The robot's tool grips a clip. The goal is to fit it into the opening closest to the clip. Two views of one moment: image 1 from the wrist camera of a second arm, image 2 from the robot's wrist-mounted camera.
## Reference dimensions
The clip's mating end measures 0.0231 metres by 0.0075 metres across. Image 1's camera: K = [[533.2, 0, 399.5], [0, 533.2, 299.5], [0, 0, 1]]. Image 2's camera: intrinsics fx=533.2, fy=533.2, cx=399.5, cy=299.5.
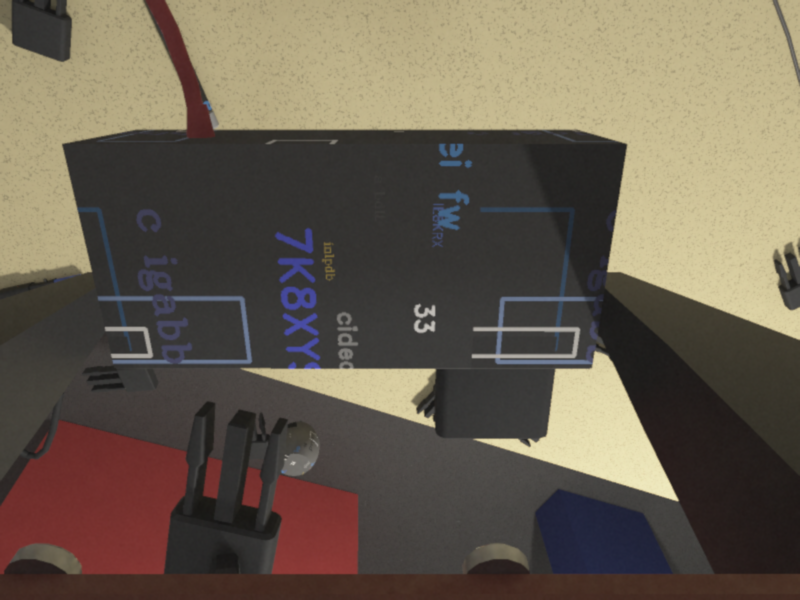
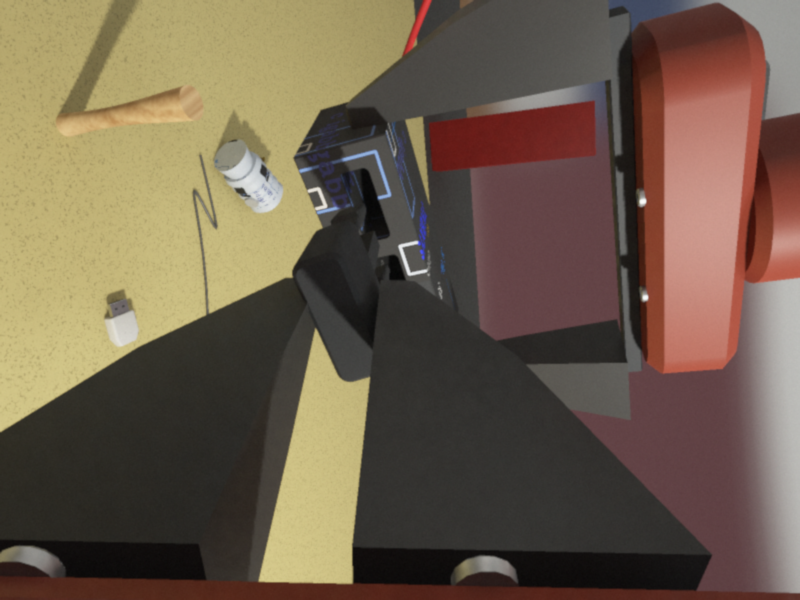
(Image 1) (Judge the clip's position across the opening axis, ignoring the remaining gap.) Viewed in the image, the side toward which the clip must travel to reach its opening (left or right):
Left
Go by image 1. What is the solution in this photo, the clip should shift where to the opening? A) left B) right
A
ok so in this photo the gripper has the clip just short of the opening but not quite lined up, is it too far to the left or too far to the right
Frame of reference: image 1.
too far to the right
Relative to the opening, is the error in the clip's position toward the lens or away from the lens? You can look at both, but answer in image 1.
Toward the lens
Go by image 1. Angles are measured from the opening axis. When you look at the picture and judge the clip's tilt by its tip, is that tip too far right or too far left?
The tip is too far right.
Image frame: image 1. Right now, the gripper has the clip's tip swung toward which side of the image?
Right
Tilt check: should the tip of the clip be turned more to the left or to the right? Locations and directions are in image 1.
left
